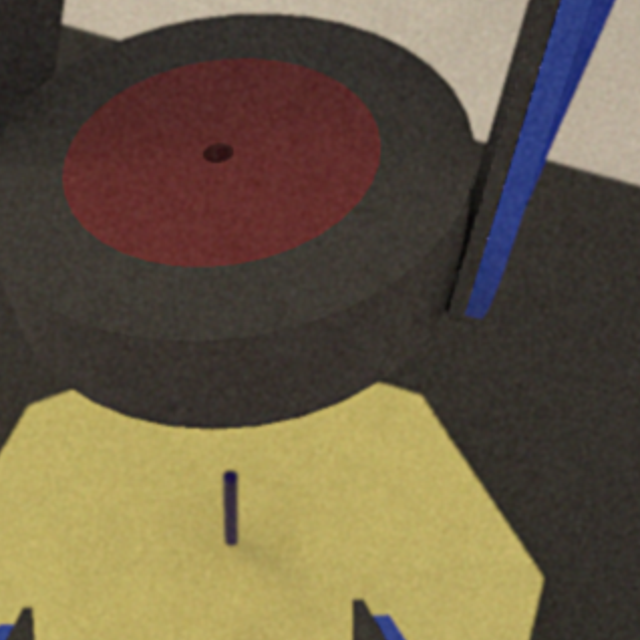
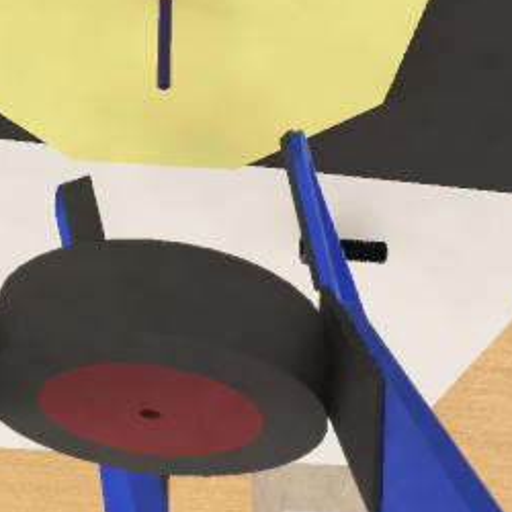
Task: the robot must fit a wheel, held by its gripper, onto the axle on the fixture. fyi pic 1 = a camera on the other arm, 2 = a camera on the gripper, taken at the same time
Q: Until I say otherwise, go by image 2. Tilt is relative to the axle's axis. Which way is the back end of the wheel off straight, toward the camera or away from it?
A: Toward the camera, by 2°.

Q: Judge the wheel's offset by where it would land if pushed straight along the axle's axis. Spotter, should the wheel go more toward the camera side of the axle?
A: No

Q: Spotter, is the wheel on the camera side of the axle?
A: Yes

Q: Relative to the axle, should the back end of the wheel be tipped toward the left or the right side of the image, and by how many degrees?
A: Toward the right side, 5 degrees

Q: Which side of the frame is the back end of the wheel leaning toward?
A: Left
